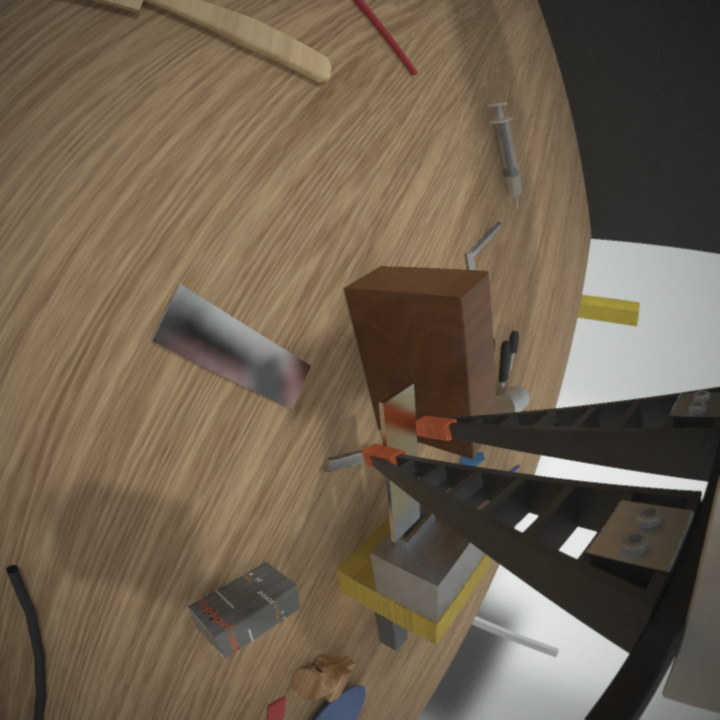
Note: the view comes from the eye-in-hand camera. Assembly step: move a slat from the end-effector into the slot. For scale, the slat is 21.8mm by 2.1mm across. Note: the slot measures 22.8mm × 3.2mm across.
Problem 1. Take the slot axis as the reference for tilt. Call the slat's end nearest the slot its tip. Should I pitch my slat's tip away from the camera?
Yes.

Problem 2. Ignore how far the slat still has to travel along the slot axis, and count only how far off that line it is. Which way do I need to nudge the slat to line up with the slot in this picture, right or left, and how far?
Right, 5 mm

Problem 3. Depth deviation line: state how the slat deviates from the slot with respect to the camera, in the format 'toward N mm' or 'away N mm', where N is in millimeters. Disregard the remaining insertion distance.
toward 14 mm

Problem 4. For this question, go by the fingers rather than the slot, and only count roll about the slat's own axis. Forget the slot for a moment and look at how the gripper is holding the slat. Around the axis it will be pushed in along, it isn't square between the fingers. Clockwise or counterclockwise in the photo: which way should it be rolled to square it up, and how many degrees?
clockwise, 14 degrees

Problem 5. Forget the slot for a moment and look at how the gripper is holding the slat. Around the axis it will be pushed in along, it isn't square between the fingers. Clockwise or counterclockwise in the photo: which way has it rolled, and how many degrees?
counterclockwise, 14 degrees
